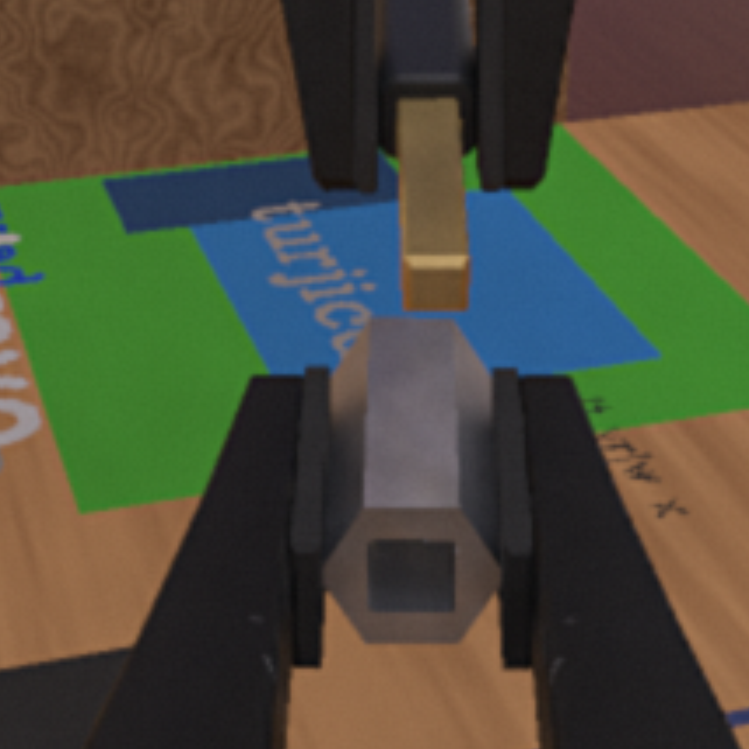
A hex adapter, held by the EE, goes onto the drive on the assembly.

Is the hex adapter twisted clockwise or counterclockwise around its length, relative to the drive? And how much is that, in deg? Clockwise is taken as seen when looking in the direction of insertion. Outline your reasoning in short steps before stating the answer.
Across its leading end, its midline runs from [334, 377] to [487, 378]
Matched to the drive, that would run from [334, 377] to [487, 378]
So it's rolled about 0°
=> 0°
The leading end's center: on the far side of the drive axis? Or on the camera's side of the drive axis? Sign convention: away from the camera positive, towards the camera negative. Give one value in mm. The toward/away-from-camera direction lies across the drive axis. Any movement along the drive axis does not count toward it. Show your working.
Leading end at [411, 377], drive at [436, 288]
Gap along the axis ≈ 10.9 mm
Pushed straight on, it lands at [408, 303]
Its miss has a component of 13.6 px away from the camera
Scale that way ≈ 8.82 px/mm
Offset = 13.6 / 8.82 = 1.5 mm
=> 1.5
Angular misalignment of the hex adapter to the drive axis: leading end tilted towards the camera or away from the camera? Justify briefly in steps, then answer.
Leading end at [411, 377]
20 mm back along its center line: [411, 517]
If it were straight, that would be at [416, 536]
The difference has a component of 18.5 px towards the camera
At about 9.71 px/mm, that's 18.5 / 9.71 = 1.9 mm
Its tail end leans asin(1.9 / 20) = 5° that way, so its leading end points away from the camera
=> away
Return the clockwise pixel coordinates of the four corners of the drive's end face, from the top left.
[407, 265], [464, 265], [464, 311], [408, 312]
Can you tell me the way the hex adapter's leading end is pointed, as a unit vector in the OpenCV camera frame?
[0.03, -0.32, 0.95]
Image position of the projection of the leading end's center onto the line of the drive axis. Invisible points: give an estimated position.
[440, 362]
